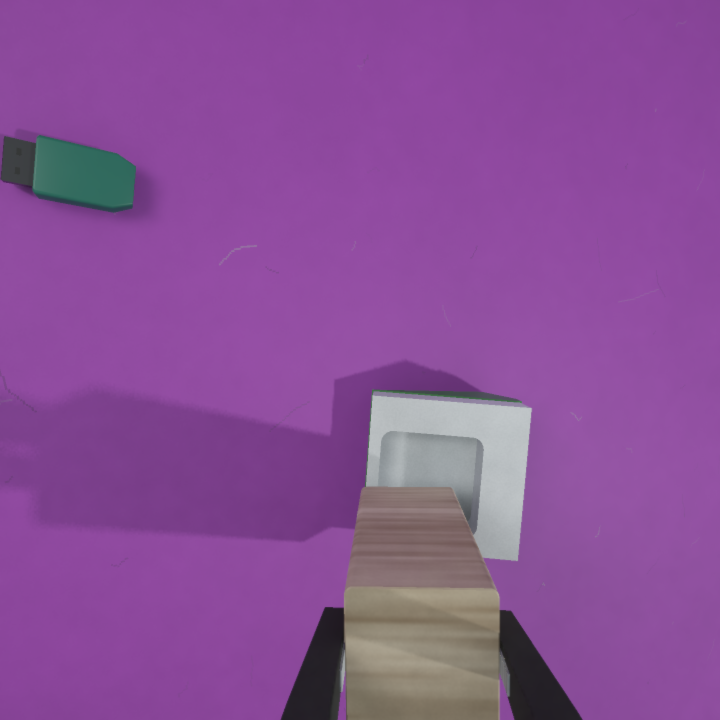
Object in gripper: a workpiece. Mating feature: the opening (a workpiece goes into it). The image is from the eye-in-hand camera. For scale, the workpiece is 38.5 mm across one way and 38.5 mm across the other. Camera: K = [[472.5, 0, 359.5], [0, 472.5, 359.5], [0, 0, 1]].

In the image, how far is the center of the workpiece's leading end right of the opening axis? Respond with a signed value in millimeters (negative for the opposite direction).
-12.8
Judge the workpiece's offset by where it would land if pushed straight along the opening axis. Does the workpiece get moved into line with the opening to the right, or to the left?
right
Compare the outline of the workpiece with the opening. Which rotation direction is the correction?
Clockwise
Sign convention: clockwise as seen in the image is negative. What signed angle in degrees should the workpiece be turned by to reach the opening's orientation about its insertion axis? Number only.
-5
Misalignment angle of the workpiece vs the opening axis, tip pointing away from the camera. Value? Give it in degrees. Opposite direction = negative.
0
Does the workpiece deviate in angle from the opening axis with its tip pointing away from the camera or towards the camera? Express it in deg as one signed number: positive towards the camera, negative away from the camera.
0
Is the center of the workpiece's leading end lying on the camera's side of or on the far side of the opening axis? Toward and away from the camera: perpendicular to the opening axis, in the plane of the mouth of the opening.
Far side
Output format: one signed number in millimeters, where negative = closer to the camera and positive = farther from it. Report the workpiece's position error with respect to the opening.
15.0
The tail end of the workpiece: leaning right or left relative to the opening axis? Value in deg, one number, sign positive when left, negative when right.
0
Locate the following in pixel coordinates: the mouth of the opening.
(429,484)
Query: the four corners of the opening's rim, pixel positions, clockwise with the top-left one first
(381,430), (484,438), (476,539), (374,529)
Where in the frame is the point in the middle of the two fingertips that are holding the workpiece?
(416,615)
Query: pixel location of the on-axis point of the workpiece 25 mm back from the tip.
(410,560)
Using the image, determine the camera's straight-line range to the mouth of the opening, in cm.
21.4 cm
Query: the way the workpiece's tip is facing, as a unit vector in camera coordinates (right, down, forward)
[0.06, -0.05, 1.00]
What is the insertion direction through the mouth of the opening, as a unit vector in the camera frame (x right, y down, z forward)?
[0.05, -0.04, 1.00]
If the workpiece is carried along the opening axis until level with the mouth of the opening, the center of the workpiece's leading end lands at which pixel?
(406,523)
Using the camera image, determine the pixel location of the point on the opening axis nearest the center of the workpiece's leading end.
(431,491)
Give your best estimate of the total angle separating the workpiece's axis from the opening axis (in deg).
0
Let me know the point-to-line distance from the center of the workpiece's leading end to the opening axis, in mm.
19.7
